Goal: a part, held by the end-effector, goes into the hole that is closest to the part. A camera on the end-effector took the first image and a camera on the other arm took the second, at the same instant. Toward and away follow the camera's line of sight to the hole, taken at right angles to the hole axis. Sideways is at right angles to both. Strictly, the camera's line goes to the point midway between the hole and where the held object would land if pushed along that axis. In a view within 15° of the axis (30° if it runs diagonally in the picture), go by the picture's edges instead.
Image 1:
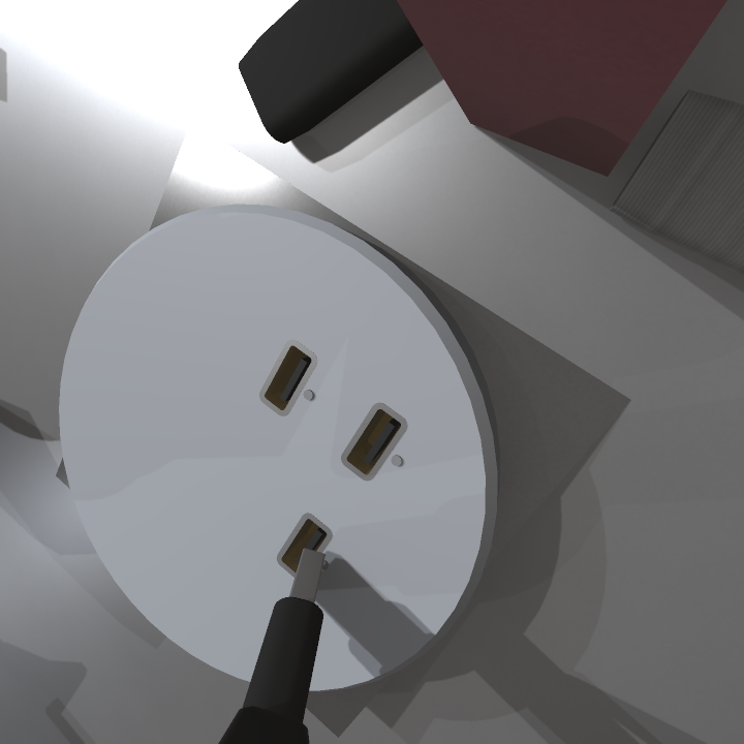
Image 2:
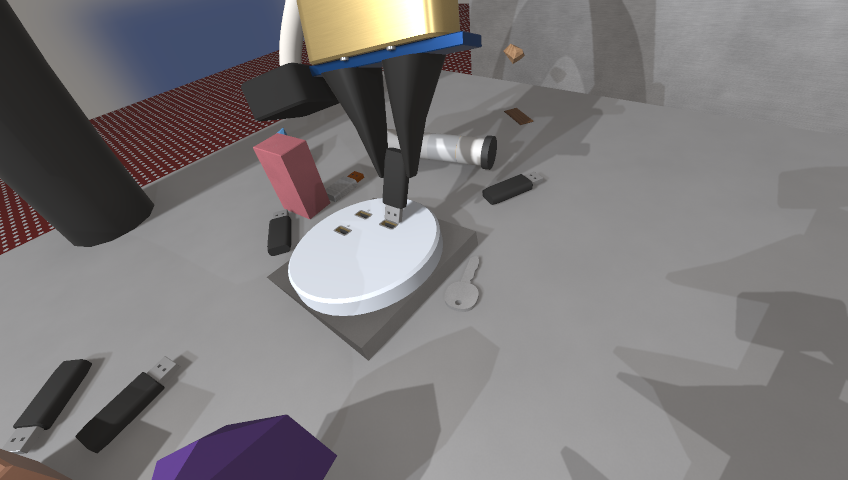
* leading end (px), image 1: (308, 570)
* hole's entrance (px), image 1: (303, 547)
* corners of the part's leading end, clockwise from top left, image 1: (303, 546), (325, 552), (313, 591), (292, 586)
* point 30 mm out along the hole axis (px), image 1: (202, 660)
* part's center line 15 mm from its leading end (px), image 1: (289, 645)
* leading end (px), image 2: (393, 220)
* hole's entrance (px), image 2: (388, 224)
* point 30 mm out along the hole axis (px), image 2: (375, 188)
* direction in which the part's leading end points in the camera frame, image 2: [-0.11, 0.87, 0.48]
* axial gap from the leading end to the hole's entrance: 1.9 mm
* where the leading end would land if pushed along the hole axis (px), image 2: (393, 222)
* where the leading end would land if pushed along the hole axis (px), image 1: (312, 564)
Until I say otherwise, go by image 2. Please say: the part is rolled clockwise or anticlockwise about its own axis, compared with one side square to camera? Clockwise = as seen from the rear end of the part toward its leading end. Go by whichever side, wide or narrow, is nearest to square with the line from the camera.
clockwise
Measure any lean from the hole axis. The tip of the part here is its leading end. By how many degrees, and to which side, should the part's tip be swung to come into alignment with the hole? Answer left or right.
21 degrees, right
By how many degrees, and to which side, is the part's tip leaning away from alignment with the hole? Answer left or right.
21 degrees, left
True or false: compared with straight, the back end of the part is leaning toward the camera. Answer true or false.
false
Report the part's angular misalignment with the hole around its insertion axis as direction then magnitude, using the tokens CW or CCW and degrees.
CCW 13
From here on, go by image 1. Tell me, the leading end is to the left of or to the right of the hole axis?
right
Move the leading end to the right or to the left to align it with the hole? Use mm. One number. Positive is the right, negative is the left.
-3.7
